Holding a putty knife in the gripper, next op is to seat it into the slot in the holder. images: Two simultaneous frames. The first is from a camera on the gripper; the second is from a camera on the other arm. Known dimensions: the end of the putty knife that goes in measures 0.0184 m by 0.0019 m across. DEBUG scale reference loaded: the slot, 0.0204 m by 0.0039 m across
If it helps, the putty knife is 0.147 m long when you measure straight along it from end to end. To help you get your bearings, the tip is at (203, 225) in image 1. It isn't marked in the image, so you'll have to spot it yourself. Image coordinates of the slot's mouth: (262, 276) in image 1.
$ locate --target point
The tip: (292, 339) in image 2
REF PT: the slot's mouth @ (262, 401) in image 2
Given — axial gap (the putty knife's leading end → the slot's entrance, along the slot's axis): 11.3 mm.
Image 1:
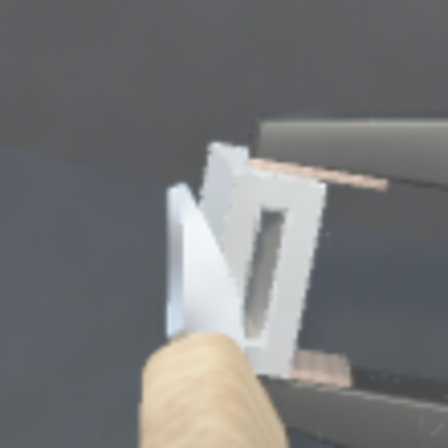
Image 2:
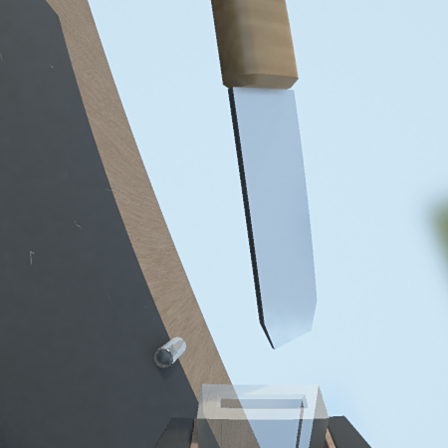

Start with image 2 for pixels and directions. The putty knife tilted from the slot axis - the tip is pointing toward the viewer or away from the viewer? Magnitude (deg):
1° toward

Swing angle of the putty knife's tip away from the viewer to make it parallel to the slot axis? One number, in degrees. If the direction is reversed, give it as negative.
+1

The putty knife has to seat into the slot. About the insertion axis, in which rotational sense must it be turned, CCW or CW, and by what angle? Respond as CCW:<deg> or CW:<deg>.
CW:37

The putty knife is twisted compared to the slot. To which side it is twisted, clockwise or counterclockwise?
Counterclockwise

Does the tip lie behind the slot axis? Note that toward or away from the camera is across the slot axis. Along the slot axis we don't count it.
Yes

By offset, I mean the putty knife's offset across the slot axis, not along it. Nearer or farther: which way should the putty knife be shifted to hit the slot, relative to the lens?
Nearer

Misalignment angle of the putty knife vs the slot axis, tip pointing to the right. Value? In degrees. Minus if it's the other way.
+9

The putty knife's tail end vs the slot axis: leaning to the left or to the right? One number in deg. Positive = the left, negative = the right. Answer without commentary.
+9

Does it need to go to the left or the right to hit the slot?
left

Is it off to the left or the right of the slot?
right
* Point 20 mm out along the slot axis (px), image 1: (280, 304)
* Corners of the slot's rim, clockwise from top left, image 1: (262, 210), (287, 214), (262, 342), (237, 338)
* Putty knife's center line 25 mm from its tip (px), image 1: (207, 284)
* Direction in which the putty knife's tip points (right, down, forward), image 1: [-0.01, -0.25, 0.97]
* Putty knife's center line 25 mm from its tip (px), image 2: (282, 245)
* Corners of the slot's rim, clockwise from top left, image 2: (220, 396), (302, 396), (304, 405), (220, 405)
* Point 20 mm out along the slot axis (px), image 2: (266, 328)
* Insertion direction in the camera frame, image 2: [-0.02, 0.94, 0.33]
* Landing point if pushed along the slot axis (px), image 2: (289, 375)
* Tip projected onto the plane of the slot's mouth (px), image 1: (197, 213)

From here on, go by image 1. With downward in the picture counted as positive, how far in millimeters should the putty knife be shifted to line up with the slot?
+10 mm

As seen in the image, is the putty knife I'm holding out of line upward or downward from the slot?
upward

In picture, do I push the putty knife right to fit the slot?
Yes

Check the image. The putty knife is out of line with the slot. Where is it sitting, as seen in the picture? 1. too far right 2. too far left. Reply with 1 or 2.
2
